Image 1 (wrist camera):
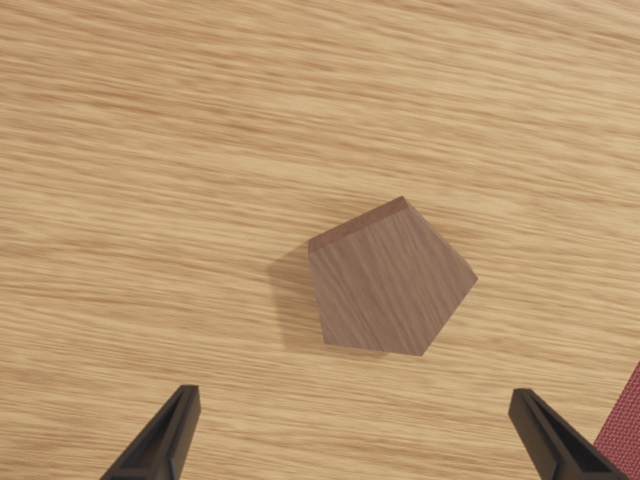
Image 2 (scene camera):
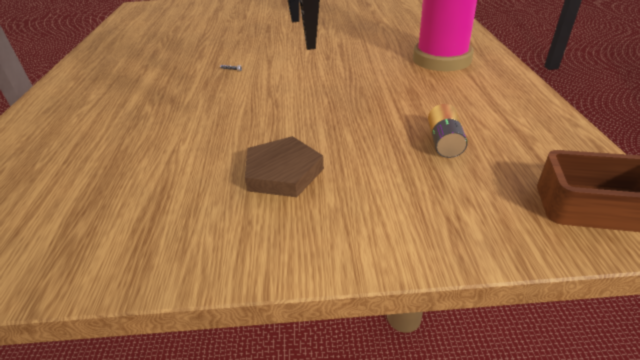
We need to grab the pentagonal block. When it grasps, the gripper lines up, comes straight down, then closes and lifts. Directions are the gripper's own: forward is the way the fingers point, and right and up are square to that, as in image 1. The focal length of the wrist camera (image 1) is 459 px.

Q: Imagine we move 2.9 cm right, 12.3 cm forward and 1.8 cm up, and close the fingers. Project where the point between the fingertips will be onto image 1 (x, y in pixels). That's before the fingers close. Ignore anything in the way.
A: [399, 180]

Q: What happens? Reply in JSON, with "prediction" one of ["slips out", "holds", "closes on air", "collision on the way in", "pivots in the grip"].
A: {"prediction": "closes on air"}

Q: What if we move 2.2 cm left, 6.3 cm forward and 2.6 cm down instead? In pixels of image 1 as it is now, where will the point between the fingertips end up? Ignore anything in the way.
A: [282, 333]

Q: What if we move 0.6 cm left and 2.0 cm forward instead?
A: [327, 346]
